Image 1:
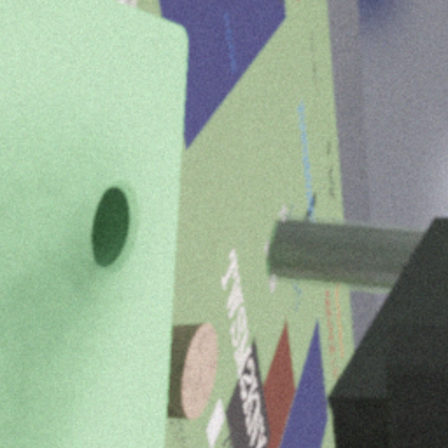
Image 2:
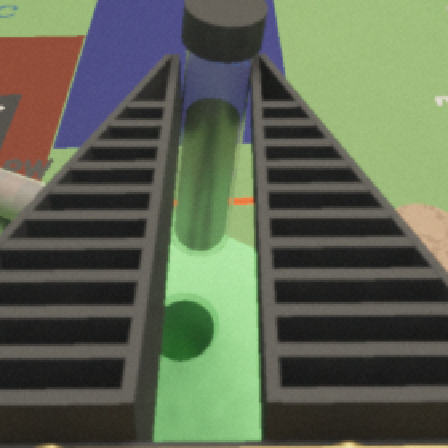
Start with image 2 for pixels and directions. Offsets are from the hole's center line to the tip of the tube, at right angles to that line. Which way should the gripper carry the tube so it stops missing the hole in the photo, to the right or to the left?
It should carry it to the left.
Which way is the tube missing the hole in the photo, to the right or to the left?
It's missing it to the right.
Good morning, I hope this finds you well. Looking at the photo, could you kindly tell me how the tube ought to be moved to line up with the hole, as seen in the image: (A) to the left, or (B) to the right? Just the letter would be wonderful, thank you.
A
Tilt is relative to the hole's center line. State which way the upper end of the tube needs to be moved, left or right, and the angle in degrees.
Left, 6 degrees
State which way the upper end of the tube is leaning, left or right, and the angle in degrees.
Right, 6 degrees
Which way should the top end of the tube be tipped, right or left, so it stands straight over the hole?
It should be tipped left.
